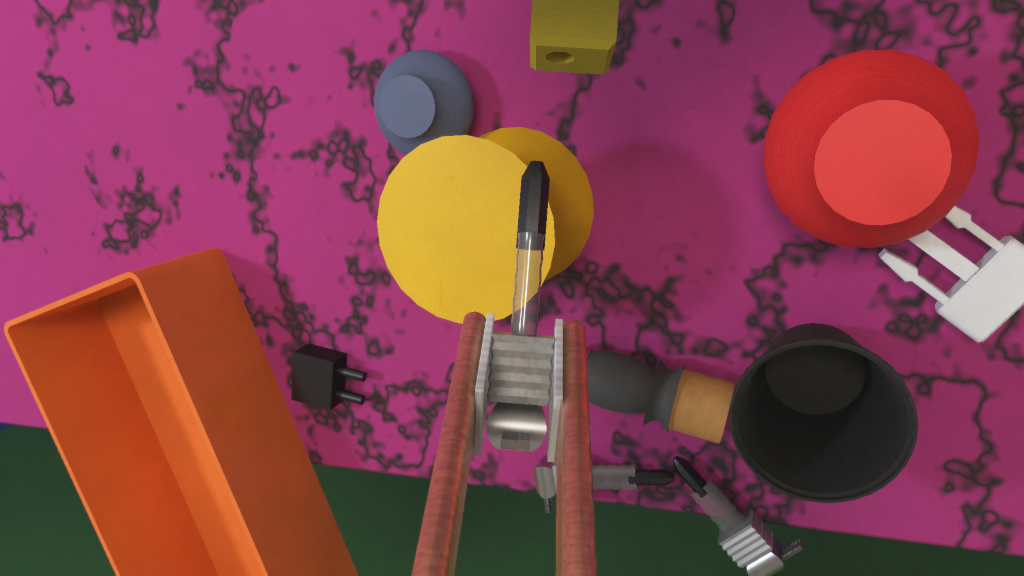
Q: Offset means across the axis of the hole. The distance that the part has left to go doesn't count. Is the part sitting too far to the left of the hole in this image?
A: Yes
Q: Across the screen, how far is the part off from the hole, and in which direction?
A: 3 mm to the left
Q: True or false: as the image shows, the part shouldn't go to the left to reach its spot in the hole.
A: True
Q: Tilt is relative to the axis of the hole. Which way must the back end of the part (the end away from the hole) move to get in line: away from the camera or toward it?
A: Toward it
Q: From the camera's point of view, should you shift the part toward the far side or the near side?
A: The far side
